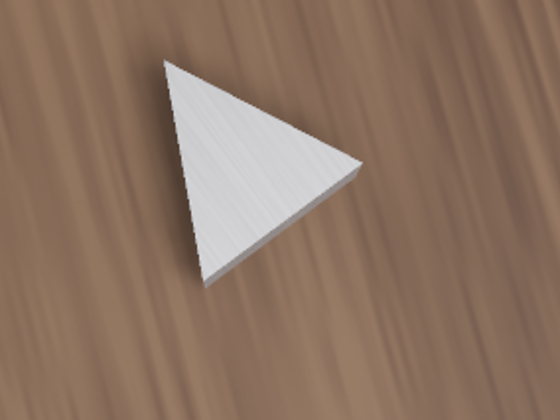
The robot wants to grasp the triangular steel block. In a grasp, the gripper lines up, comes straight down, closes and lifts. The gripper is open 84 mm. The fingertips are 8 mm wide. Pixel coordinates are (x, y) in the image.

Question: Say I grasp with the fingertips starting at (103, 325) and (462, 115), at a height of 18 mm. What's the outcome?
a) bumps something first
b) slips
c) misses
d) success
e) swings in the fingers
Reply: d
